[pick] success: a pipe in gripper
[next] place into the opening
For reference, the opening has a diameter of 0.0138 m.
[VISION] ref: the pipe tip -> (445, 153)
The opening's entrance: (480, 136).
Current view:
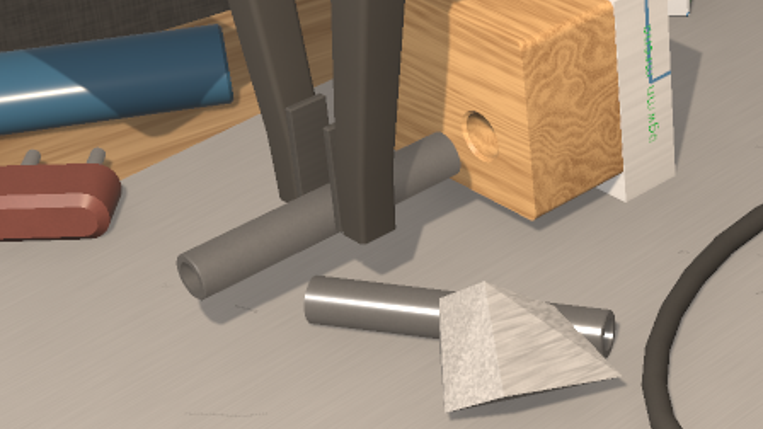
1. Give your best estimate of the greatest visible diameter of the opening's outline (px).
49 px

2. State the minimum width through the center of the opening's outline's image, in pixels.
26 px

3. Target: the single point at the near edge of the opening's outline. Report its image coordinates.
(492, 130)

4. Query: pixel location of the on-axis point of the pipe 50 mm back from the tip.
(295, 226)

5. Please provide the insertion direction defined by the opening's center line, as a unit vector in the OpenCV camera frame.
[0.66, -0.41, 0.63]

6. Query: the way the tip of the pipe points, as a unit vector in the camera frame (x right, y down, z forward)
[0.70, -0.42, 0.58]

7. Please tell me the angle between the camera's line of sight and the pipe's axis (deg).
62°

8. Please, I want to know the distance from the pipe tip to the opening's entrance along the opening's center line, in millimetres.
12.6 mm

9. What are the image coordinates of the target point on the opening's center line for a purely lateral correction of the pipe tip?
(445, 153)

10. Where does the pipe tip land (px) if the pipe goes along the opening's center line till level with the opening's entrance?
(480, 136)

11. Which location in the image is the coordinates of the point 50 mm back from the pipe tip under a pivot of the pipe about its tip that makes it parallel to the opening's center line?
(300, 225)

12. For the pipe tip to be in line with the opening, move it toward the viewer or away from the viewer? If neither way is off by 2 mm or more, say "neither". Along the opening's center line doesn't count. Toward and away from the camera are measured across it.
neither

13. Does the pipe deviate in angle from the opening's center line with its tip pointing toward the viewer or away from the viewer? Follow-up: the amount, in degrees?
toward, 3°

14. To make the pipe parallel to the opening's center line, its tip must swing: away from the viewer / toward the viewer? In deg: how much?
away, 3°
